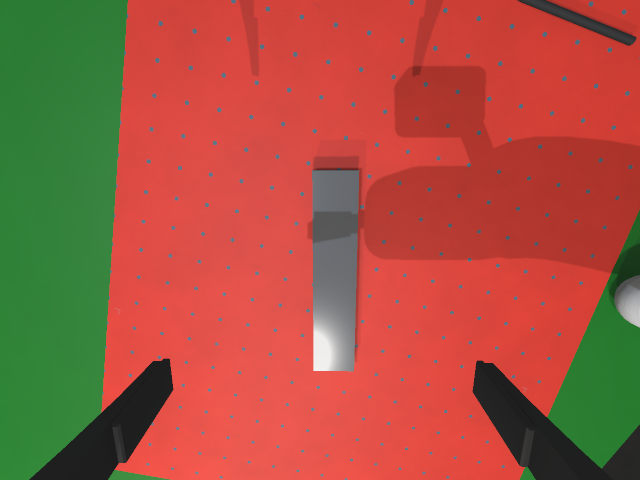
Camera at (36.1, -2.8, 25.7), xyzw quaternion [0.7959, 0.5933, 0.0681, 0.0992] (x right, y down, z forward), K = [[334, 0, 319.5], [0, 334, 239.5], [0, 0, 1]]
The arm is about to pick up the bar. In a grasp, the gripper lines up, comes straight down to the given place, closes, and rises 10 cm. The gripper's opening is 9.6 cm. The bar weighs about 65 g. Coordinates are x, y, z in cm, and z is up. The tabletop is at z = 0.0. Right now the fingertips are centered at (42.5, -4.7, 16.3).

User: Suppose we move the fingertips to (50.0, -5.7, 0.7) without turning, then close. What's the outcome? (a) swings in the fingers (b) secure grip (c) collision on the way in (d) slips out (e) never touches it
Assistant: b

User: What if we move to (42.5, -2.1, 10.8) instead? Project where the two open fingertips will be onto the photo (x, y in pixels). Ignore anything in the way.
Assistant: (274, 287) and (477, 288)

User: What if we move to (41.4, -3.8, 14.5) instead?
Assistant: (206, 308) and (472, 310)
